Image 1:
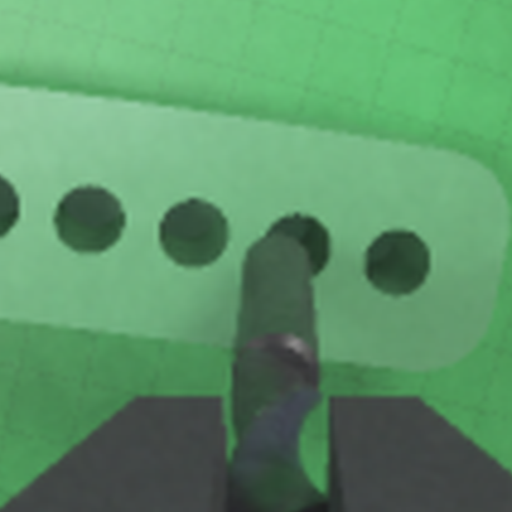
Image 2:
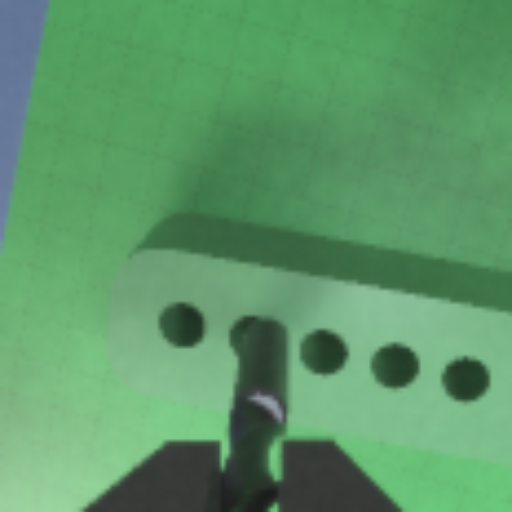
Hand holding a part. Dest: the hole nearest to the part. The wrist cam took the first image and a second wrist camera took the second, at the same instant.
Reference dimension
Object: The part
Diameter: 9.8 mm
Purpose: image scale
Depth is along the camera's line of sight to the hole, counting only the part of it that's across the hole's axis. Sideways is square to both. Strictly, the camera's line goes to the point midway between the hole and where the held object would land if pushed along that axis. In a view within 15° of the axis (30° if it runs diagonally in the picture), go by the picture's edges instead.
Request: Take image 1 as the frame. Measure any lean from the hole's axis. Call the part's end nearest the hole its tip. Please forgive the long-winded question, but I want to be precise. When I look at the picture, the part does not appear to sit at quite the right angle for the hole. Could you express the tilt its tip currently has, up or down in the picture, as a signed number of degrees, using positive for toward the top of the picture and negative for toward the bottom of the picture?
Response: +4°

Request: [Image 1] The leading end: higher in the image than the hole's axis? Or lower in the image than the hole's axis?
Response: lower

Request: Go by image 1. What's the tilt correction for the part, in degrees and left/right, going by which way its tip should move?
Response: 7° left

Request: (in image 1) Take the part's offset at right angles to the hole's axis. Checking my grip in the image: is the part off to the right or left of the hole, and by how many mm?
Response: Left, 3.6 mm

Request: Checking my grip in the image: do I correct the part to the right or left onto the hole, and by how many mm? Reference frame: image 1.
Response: Right, 3.6 mm
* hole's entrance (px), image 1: (297, 248)
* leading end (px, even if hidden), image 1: (276, 265)
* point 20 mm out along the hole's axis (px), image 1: (317, 276)
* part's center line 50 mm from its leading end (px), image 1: (276, 396)
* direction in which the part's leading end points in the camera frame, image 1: [0.01, -0.38, 0.92]
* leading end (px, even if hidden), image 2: (266, 339)
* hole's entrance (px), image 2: (252, 339)
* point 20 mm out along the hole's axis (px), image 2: (236, 376)
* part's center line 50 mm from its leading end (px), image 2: (257, 428)
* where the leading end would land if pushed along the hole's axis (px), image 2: (269, 332)
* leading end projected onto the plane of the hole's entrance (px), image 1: (273, 259)

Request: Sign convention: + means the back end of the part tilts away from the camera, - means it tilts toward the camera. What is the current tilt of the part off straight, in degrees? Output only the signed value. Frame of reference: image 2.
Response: -7

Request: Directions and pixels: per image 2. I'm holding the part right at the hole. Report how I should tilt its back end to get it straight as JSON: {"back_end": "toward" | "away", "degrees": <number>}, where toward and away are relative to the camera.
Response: {"back_end": "away", "degrees": 7}
